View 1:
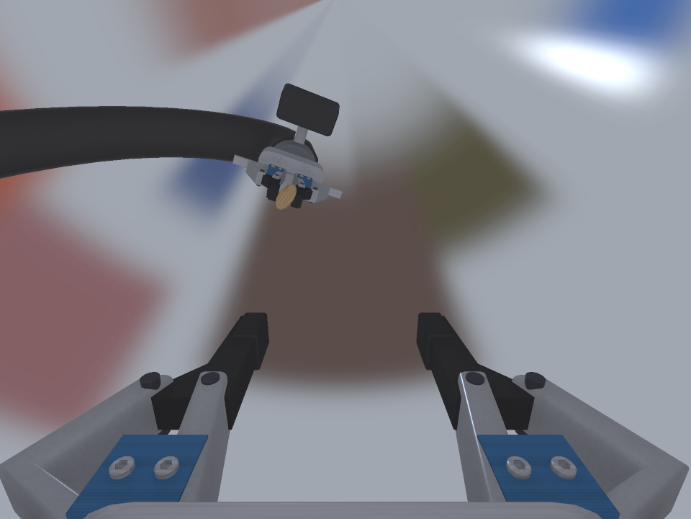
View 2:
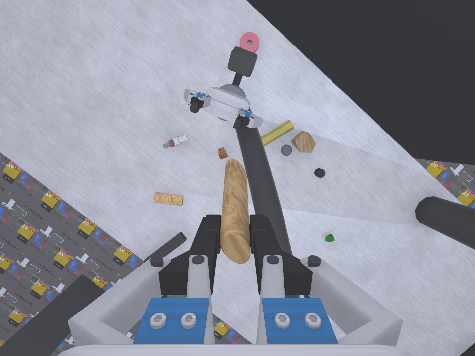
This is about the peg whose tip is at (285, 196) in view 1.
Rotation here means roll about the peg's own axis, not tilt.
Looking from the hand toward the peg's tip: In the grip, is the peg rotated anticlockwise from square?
yes
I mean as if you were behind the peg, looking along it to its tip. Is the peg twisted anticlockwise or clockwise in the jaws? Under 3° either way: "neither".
anticlockwise
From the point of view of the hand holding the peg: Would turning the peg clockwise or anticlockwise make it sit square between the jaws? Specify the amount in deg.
18.7° clockwise
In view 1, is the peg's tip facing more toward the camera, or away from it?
toward
